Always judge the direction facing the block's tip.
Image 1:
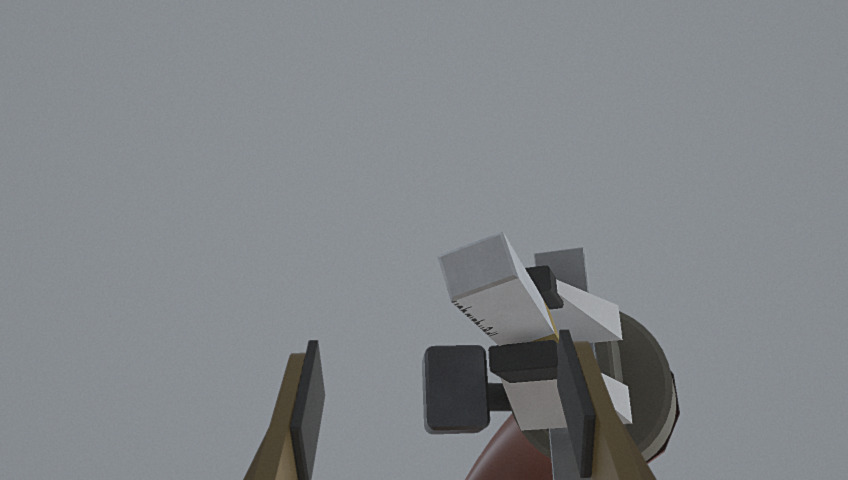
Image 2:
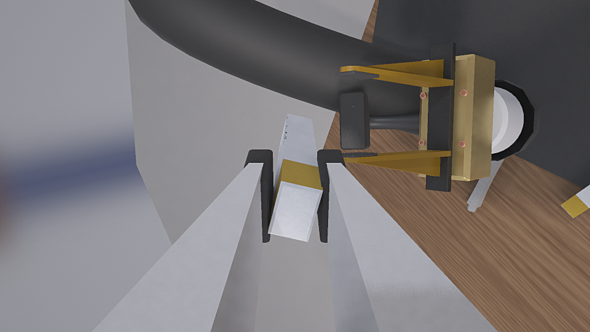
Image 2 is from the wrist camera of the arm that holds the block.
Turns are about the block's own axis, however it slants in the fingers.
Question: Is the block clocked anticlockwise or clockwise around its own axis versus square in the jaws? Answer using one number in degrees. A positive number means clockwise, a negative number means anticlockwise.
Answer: -14

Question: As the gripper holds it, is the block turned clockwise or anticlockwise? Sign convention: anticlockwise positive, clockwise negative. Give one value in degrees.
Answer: 14
